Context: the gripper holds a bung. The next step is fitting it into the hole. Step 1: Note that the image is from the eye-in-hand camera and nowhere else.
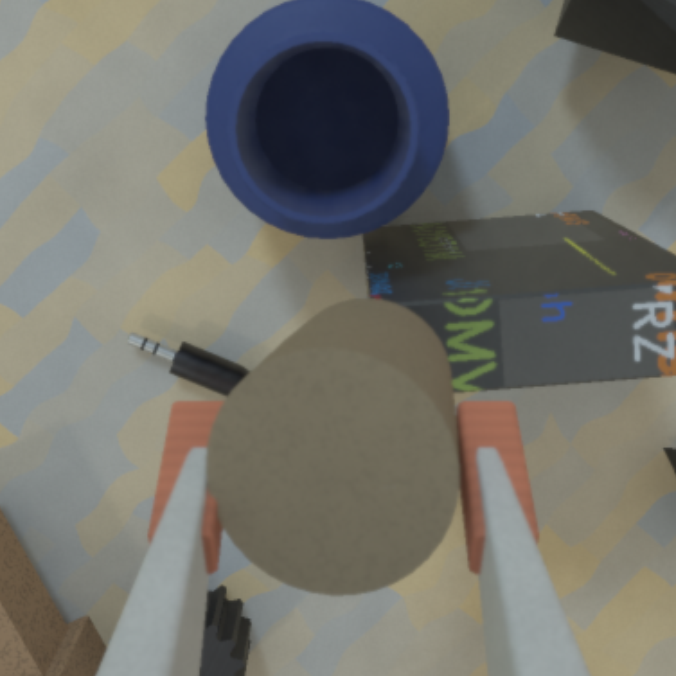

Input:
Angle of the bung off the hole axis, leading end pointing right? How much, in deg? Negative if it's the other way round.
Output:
8
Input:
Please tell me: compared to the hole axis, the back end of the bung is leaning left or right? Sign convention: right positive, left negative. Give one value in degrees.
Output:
-8
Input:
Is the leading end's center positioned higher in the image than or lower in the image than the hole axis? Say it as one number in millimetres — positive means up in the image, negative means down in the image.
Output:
-40.8
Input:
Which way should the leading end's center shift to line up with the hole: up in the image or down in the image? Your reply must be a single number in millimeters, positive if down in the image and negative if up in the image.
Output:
-40.8
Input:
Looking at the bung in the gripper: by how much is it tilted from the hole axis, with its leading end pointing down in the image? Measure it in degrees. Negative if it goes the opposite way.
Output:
1
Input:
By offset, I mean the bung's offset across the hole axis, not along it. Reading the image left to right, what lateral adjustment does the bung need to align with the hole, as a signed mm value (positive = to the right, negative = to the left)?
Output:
-7.7 mm
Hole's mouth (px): (323, 129)
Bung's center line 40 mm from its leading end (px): (330, 472)
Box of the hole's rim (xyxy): [235, 41, 410, 216]
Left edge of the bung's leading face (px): (286, 376)
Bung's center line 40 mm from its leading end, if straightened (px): (375, 477)
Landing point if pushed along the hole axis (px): (365, 351)
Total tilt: 8°
